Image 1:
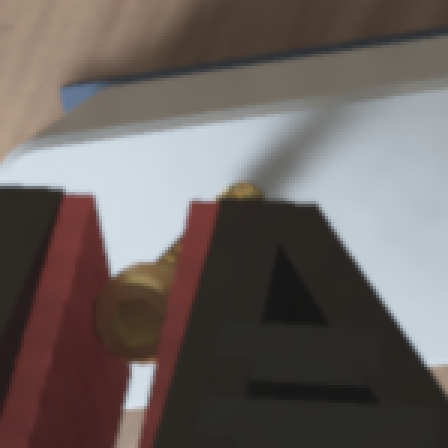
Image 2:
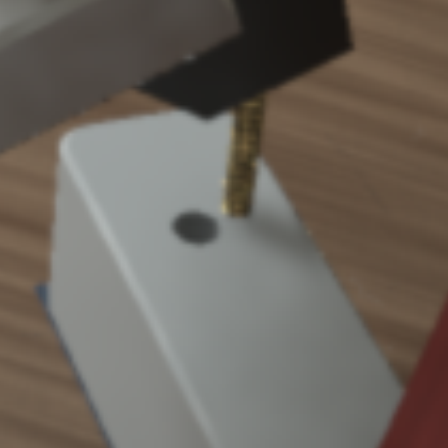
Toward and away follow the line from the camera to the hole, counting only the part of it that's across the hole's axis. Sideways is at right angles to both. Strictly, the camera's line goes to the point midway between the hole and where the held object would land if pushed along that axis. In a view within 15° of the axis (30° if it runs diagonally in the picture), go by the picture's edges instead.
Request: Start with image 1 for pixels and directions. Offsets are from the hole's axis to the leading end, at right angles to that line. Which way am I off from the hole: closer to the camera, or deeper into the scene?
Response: Closer to the camera.
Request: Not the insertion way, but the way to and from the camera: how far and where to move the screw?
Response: 3 mm farther from the camera
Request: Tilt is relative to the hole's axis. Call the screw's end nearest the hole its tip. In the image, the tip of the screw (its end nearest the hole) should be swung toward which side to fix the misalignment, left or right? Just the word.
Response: left
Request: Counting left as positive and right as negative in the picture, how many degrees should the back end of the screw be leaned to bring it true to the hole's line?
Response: -2.9°
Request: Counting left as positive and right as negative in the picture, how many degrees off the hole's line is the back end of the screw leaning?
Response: 2.9°
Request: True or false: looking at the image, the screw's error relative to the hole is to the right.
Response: False
